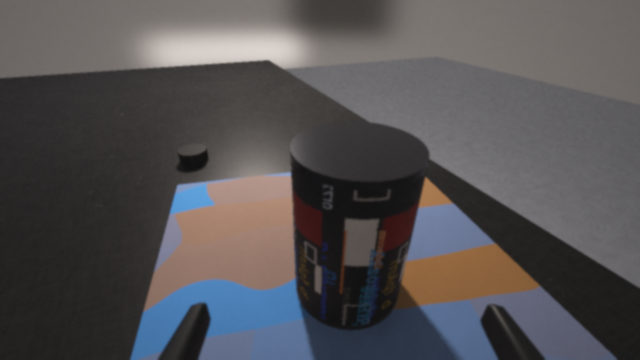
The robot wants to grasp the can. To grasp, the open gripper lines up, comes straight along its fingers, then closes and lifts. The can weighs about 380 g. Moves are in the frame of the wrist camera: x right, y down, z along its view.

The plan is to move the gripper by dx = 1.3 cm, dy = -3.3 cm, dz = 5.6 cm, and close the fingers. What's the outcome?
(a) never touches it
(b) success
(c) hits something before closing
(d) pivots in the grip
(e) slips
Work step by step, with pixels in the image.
Open fingertips: [275, 197] and [449, 199]
Their height above the table: 9.3 cm
Way in: clear.
The fingers overlap it by 1.2 cm from their tips.
They meet a corner or a slope.
That's too steep for friction to hold.
Answer: e
